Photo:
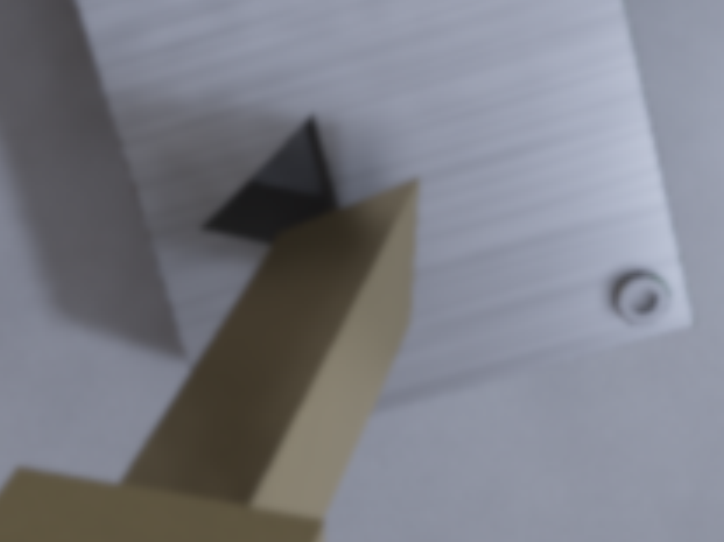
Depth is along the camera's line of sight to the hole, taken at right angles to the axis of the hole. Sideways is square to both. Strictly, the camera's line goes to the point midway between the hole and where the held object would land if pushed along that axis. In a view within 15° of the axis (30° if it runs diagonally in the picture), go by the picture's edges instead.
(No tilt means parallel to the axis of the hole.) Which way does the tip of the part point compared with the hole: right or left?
Right
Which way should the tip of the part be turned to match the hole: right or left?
Left
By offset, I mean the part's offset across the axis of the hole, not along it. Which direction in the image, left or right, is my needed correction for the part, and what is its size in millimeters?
Left, 6.0 mm
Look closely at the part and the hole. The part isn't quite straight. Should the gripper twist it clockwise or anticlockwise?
anticlockwise
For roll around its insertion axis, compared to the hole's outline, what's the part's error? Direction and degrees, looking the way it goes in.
Clockwise 17°
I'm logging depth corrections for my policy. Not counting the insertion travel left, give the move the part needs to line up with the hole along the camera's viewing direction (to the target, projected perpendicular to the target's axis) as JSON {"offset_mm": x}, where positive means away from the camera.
{"offset_mm": -5.4}
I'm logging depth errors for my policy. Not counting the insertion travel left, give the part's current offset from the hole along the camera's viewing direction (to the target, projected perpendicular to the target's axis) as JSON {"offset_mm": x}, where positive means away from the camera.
{"offset_mm": 5.4}
